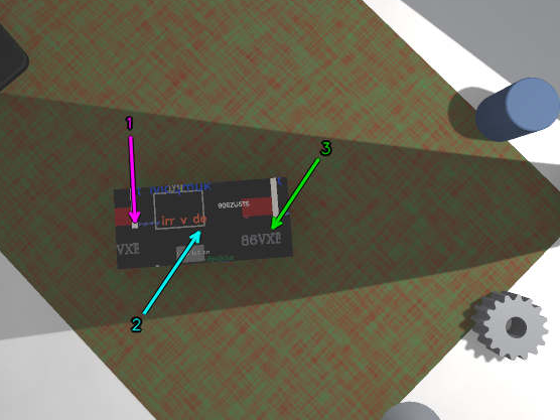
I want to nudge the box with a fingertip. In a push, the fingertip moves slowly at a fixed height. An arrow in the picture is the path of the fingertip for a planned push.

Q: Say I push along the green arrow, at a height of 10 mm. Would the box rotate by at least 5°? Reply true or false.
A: true
